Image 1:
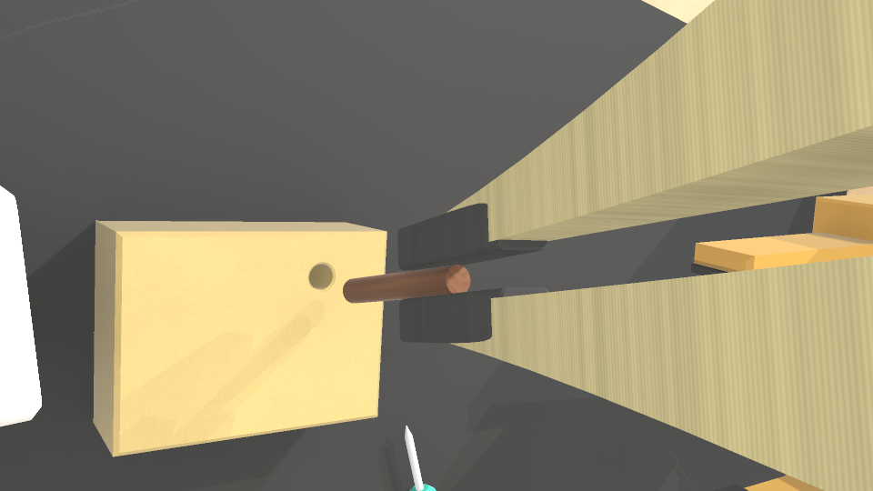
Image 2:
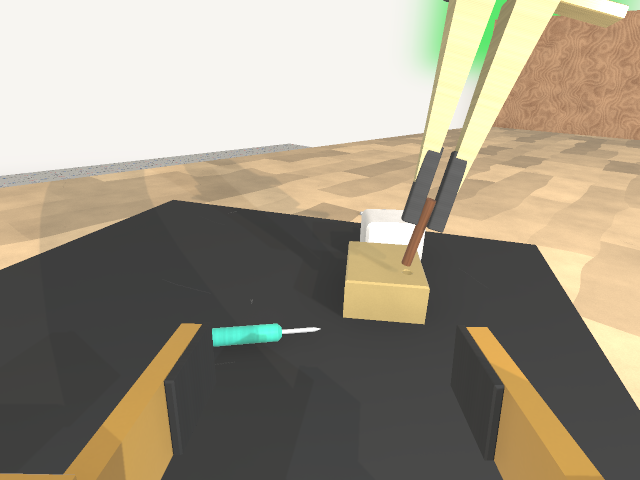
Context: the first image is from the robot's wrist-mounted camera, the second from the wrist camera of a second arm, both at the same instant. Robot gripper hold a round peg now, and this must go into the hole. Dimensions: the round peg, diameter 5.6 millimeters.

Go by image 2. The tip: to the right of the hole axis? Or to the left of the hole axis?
left
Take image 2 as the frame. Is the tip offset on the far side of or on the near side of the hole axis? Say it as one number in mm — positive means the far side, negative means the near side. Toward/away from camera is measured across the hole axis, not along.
-4.9
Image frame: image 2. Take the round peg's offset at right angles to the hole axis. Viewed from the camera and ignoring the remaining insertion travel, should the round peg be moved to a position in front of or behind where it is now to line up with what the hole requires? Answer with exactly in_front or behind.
behind
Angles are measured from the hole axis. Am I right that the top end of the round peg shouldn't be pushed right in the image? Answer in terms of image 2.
Yes
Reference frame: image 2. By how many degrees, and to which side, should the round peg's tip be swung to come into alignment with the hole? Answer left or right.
13 degrees, right
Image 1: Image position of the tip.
(353, 290)
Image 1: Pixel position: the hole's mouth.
(321, 277)
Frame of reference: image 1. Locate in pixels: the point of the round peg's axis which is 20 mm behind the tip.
(400, 285)
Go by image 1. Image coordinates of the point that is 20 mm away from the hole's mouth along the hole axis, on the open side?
(362, 292)
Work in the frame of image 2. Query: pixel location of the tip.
(406, 263)
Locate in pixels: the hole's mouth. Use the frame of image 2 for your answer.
(407, 272)
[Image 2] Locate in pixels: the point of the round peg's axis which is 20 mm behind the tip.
(418, 232)
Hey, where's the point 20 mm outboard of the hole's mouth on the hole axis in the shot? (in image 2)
(411, 240)
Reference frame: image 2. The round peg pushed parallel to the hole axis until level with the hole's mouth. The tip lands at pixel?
(404, 275)
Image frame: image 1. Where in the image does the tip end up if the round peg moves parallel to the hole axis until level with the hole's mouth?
(339, 285)
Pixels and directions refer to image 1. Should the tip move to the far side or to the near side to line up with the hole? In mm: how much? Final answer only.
5.1 mm to the near side
